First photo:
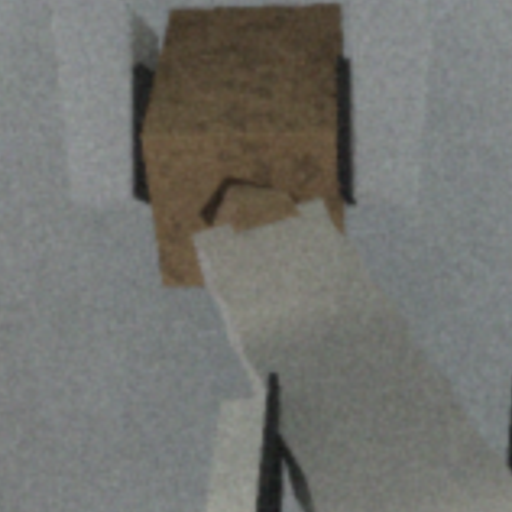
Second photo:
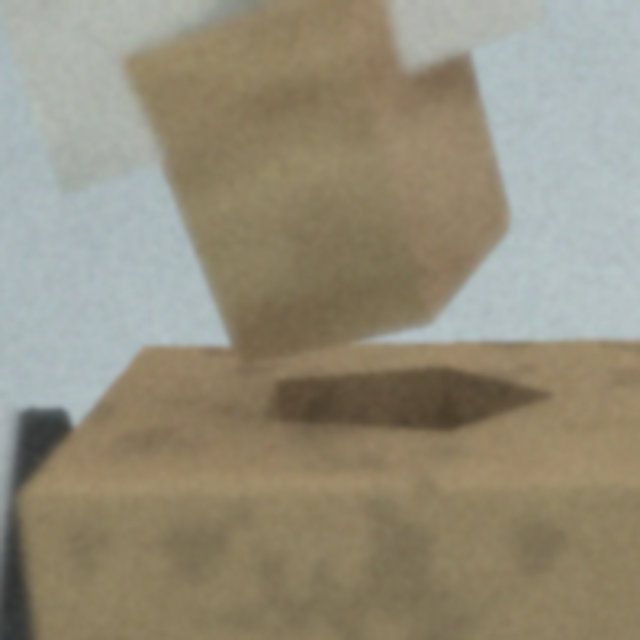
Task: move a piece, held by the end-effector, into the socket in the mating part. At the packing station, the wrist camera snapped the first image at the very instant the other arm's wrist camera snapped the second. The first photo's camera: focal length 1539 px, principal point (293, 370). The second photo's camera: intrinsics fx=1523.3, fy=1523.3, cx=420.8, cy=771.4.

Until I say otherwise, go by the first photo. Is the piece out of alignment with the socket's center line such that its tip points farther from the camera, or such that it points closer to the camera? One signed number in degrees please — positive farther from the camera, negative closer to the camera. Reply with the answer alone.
16

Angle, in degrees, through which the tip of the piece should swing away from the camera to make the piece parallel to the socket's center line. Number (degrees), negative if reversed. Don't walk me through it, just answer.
-16

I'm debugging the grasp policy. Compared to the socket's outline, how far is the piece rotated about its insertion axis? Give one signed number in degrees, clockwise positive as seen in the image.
-8°

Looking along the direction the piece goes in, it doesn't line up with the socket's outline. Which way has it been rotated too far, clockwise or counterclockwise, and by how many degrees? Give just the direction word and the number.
counterclockwise 8

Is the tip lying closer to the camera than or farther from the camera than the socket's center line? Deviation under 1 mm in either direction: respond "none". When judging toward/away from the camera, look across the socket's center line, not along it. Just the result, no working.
Closer

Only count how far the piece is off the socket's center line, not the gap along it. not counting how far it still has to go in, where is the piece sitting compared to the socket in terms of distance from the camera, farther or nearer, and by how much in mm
nearer, 1.7 mm

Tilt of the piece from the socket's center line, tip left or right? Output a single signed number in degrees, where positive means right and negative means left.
-13

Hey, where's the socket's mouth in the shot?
(245, 213)

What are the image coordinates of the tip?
(252, 222)

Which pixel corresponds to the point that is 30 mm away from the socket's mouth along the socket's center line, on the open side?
(225, 374)

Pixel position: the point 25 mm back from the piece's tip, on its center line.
(296, 303)

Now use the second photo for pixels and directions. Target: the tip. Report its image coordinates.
(358, 286)

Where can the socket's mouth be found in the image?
(398, 397)

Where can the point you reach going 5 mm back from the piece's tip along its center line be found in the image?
(311, 141)

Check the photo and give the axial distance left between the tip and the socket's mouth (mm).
4.1

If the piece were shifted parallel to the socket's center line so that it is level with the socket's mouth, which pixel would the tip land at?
(362, 406)

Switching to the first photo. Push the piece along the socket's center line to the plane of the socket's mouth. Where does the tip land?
(254, 203)

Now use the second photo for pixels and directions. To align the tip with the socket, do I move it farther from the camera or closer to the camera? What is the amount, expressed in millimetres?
1.5 mm farther

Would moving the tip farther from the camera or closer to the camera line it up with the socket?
Farther
